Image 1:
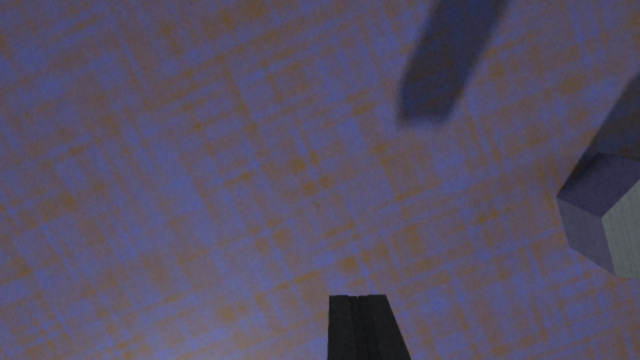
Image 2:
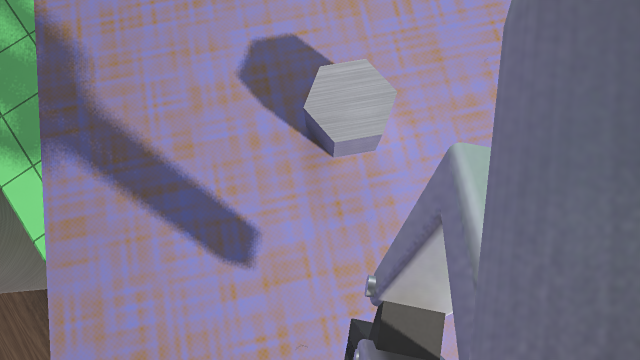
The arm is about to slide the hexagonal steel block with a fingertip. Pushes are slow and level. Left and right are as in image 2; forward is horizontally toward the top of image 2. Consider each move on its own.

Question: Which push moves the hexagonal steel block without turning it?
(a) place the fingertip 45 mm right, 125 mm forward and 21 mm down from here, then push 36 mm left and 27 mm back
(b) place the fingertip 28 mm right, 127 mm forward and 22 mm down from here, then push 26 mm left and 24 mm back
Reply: (b)
